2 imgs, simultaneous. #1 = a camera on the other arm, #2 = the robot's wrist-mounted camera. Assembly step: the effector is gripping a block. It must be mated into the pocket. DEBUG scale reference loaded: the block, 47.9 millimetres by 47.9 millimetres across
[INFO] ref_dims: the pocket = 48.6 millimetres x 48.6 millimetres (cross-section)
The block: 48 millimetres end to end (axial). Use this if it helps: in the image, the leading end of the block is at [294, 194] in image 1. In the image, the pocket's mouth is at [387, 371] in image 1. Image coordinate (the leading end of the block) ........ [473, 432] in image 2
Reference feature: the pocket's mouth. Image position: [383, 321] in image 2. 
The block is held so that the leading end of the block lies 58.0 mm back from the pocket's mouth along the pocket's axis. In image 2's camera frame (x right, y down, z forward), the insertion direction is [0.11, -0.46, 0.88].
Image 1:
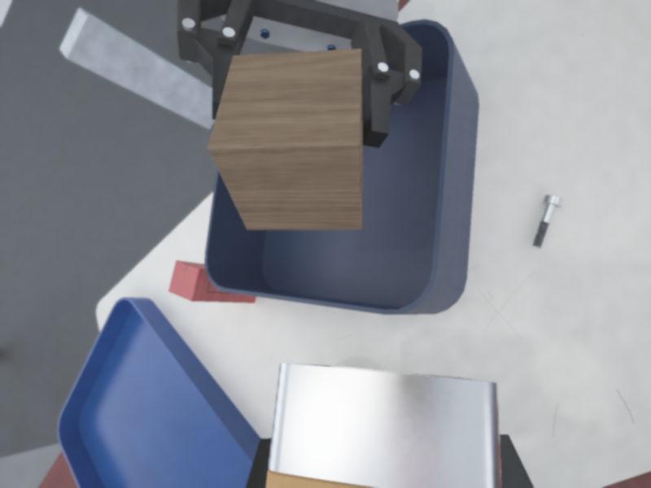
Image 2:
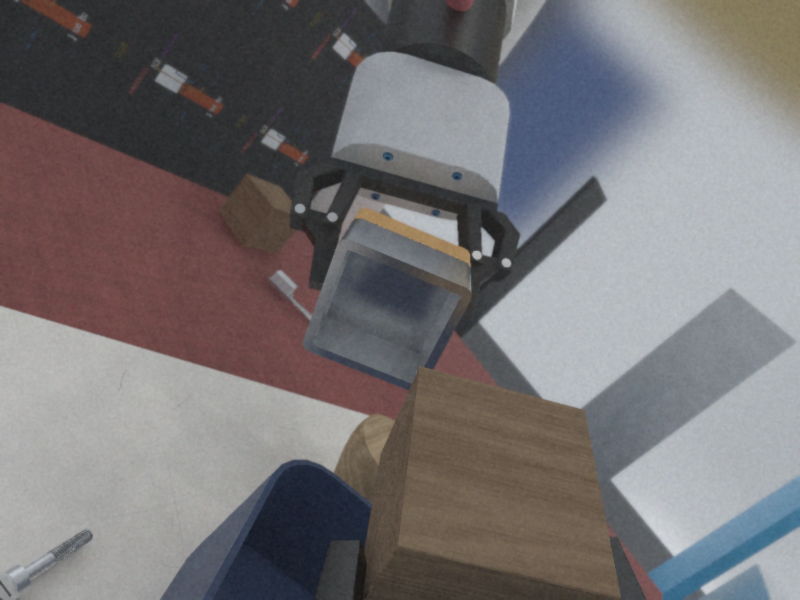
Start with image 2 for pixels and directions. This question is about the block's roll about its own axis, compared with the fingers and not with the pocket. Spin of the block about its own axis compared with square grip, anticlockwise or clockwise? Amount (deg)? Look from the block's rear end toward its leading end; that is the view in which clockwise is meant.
21° clockwise
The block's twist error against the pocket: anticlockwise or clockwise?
The twist error is anticlockwise.
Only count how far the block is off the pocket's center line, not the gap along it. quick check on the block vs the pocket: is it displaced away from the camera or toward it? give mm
away from the camera, 1.2 mm
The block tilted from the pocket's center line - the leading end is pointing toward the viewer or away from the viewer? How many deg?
14° toward
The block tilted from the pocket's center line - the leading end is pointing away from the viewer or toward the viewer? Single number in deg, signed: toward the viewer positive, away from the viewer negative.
14
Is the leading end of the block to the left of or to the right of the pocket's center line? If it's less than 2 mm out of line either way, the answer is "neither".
right
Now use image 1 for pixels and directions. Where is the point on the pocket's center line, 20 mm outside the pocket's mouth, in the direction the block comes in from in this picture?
[390, 309]
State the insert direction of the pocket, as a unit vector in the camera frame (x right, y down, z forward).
[-0.08, 0.96, -0.28]
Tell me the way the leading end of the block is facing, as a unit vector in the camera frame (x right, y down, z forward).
[-0.05, 0.86, -0.51]
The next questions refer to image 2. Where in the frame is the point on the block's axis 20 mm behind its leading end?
[472, 495]
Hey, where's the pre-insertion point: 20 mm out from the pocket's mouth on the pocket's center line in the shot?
[375, 347]
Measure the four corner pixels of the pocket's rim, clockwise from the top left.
[347, 249], [461, 296], [414, 384], [312, 344]
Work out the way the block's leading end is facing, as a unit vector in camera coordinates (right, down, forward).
[0.12, -0.66, 0.74]
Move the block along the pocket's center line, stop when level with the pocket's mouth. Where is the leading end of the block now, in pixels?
[469, 334]
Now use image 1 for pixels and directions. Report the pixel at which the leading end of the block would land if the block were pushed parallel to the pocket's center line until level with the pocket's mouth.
[275, 361]
